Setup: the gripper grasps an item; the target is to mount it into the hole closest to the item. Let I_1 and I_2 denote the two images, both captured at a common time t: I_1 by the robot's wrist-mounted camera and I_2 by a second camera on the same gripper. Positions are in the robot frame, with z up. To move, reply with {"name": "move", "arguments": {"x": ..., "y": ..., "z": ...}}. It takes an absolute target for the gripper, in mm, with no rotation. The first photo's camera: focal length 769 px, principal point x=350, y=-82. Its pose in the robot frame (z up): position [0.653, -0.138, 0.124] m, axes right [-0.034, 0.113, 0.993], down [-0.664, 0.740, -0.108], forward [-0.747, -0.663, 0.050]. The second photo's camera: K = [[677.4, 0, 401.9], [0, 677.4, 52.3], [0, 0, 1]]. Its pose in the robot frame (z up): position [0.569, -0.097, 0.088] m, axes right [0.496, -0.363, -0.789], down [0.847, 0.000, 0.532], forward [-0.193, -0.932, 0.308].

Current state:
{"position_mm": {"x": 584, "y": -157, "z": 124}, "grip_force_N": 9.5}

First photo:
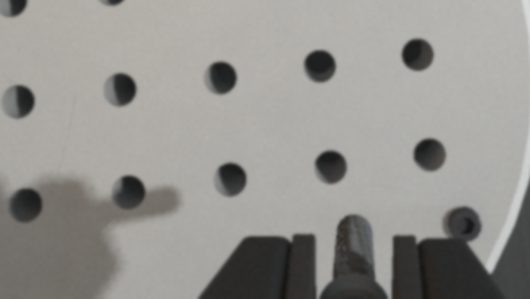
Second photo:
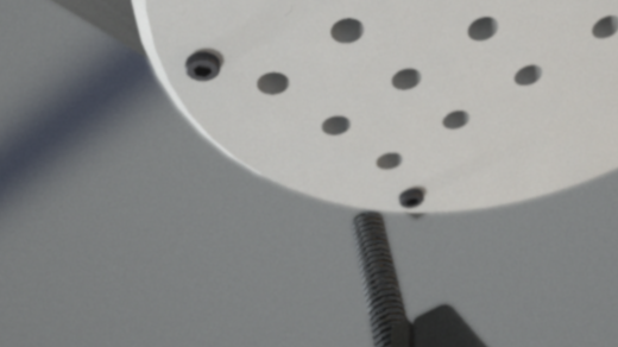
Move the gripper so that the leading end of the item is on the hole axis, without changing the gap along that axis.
{"name": "move", "arguments": {"x": 584, "y": -157, "z": 122}}
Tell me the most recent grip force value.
9.5 N
